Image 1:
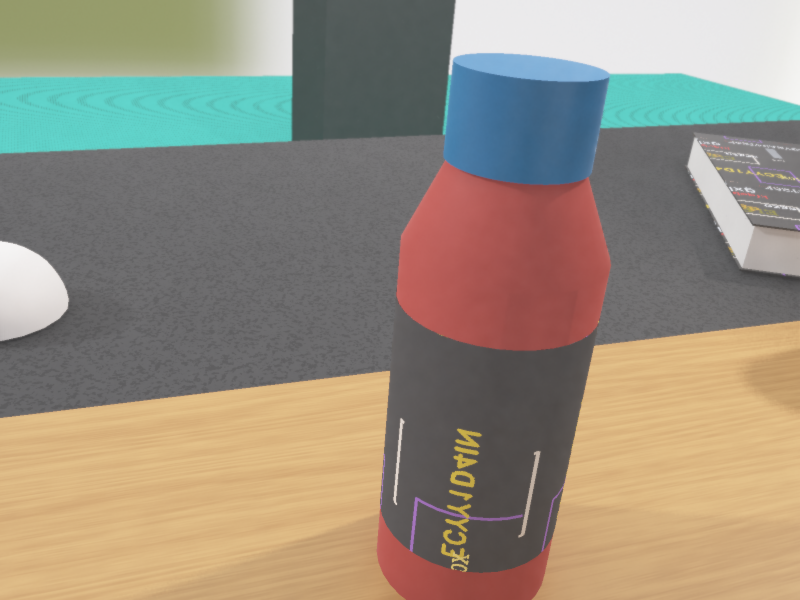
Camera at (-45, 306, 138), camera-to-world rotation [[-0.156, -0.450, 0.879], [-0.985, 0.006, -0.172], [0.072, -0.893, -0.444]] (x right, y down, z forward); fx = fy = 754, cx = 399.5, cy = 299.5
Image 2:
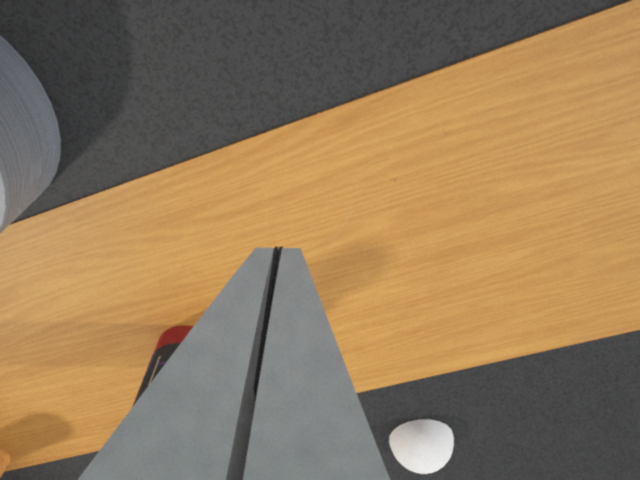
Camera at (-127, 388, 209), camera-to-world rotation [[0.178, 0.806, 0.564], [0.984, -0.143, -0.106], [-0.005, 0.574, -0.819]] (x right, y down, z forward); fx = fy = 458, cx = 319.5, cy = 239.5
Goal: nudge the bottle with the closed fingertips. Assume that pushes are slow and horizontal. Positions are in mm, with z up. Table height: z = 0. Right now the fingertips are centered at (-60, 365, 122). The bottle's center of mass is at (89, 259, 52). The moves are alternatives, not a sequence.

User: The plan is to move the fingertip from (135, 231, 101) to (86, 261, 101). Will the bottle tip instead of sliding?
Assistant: Yes.

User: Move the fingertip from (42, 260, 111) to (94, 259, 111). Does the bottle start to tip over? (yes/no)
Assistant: yes
